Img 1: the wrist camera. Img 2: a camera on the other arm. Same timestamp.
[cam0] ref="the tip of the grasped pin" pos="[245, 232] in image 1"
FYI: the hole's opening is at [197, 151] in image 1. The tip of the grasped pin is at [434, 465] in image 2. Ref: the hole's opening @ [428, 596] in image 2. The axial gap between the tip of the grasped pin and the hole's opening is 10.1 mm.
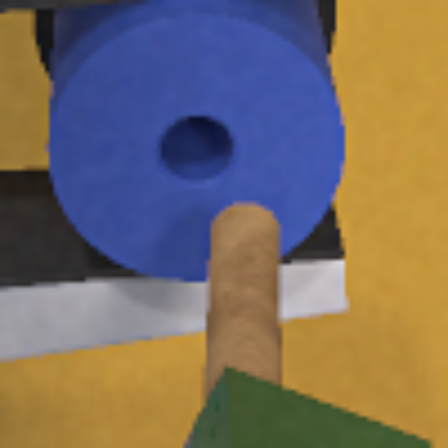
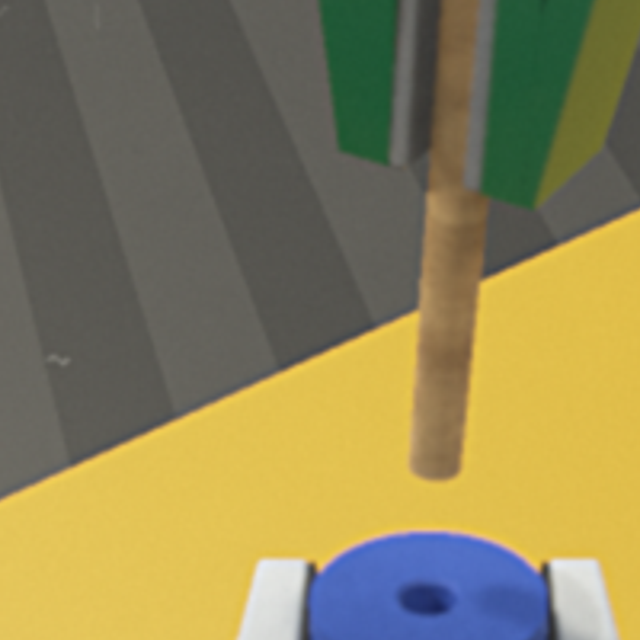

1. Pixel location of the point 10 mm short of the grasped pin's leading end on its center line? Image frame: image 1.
[243, 333]
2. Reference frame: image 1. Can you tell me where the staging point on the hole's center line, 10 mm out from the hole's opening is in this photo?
[204, 228]
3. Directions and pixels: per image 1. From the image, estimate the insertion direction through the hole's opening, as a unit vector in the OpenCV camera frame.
[-0.07, -0.41, 0.91]
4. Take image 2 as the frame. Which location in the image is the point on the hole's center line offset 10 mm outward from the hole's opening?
[428, 484]
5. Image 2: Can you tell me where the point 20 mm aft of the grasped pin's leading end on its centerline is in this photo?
[456, 215]
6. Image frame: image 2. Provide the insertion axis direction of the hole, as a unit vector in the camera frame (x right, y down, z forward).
[0.00, 0.78, 0.63]
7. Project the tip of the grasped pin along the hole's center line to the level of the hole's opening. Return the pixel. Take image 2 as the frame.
[434, 578]
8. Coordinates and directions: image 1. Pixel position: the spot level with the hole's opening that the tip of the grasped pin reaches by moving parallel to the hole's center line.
[235, 155]
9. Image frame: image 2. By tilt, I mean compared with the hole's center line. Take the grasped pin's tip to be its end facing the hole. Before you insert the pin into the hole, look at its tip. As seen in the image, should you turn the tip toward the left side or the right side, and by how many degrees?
The right side, 4 degrees
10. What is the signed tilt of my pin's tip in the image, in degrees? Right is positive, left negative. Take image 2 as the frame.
-4°
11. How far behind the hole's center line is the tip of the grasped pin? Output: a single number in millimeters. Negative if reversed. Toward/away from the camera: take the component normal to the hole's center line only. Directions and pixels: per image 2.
2.3
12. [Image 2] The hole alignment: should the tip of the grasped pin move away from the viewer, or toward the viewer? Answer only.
Toward
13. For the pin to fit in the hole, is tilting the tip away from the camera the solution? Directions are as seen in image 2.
No
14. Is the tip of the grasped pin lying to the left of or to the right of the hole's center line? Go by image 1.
Right
